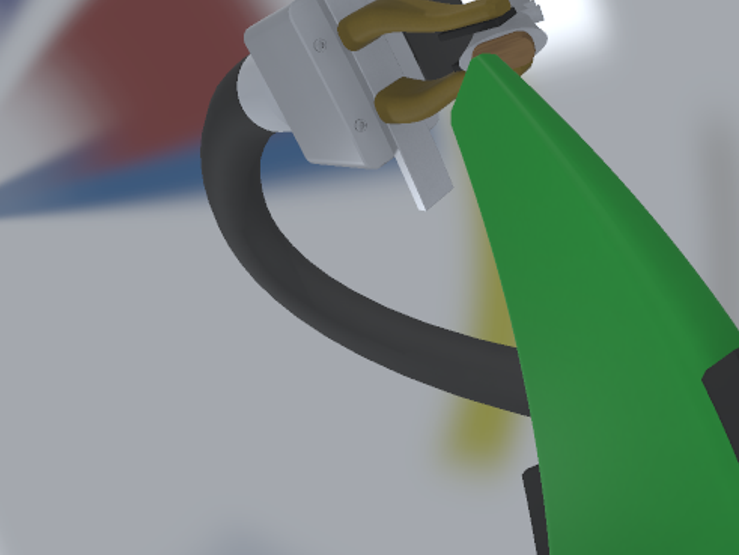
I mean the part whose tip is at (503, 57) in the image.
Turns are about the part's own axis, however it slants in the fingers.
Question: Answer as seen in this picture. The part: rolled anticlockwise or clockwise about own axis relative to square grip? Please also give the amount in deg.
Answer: 4 degrees clockwise
